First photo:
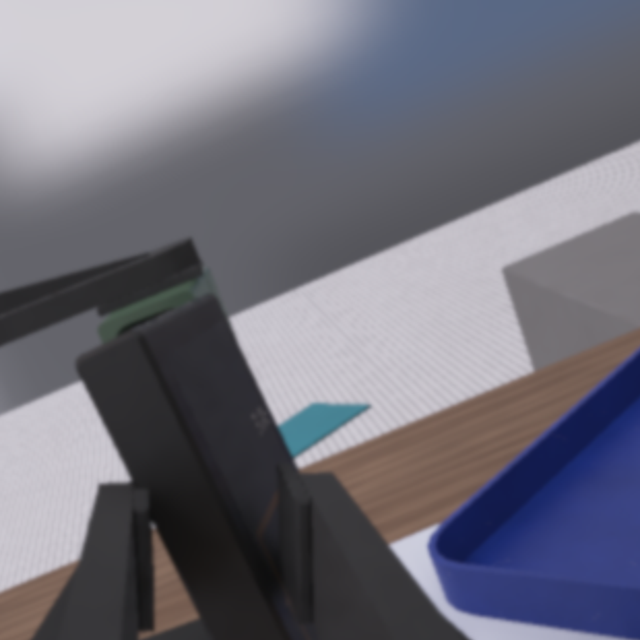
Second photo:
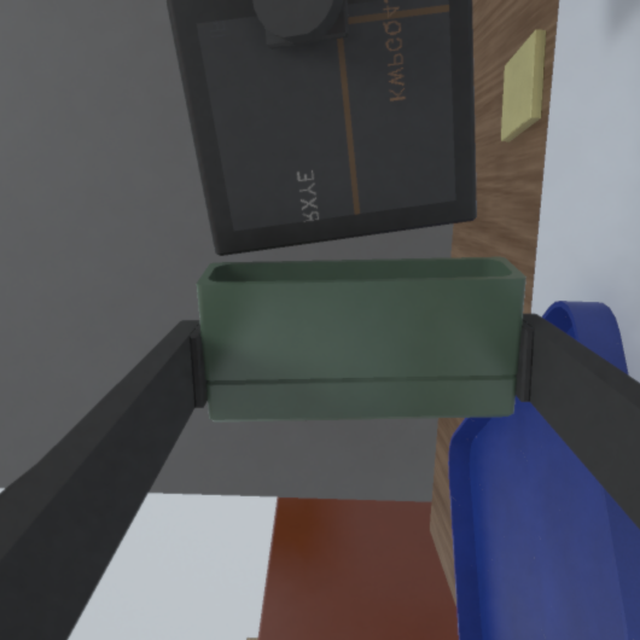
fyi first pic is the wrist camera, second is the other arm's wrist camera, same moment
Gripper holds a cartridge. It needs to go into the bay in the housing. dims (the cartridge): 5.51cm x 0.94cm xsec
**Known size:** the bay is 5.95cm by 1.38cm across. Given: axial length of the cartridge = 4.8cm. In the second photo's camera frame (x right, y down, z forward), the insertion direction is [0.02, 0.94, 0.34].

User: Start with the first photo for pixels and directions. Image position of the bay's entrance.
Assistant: (213, 479)

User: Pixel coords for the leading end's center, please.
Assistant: (262, 457)

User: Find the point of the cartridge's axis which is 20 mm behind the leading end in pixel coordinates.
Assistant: (242, 489)

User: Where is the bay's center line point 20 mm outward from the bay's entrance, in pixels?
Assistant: (201, 521)

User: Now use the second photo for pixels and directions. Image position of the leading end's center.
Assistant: (345, 233)

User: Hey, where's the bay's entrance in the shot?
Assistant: (359, 269)

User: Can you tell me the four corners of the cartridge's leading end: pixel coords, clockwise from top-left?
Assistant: (221, 245), (463, 212), (474, 220), (218, 256)

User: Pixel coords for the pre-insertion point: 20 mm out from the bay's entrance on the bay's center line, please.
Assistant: (358, 168)

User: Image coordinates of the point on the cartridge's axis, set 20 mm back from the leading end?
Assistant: (334, 136)

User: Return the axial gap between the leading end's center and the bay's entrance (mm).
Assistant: 5.4

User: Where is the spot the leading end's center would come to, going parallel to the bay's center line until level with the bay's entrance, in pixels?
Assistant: (345, 258)

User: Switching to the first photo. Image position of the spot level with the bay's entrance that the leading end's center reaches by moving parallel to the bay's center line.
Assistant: (263, 447)

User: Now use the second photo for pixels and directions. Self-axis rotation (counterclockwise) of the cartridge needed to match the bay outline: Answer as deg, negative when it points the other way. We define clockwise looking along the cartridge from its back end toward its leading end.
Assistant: -5

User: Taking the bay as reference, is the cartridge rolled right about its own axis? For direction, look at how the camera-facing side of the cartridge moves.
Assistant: Yes

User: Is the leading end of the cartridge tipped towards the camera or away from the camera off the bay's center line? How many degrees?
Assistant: 4 degrees away

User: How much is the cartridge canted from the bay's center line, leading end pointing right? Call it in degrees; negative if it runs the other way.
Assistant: 5

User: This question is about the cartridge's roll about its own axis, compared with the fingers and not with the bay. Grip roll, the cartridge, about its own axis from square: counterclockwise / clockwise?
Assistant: Counterclockwise

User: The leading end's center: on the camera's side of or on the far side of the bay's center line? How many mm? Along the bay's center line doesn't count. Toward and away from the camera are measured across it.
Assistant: 9.9 mm to the far side

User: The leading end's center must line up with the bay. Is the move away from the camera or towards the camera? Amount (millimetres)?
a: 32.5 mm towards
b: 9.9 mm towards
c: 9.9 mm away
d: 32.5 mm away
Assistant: b
